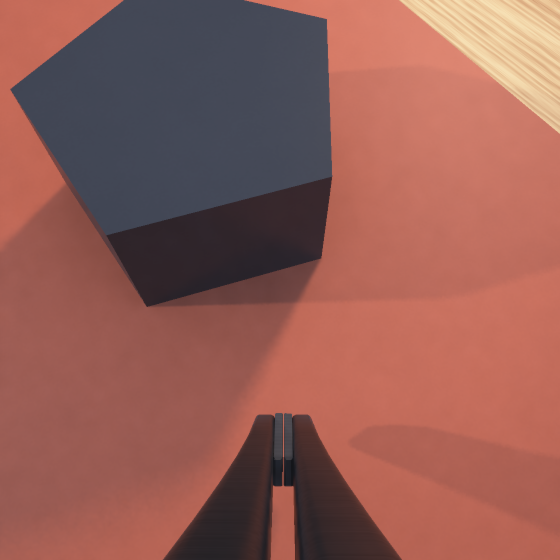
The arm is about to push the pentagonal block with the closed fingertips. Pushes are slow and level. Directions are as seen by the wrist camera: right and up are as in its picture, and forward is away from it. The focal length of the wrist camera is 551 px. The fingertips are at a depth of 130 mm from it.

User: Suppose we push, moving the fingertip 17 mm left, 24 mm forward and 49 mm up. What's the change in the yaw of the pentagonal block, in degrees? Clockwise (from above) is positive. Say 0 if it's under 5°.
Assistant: 0

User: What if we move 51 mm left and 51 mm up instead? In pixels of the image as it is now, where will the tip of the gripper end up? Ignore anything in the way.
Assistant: (66, 207)

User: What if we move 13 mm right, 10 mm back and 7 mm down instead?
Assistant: (345, 471)

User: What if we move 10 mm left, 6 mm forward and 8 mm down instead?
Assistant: (240, 452)

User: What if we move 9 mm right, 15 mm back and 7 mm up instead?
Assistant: (325, 411)
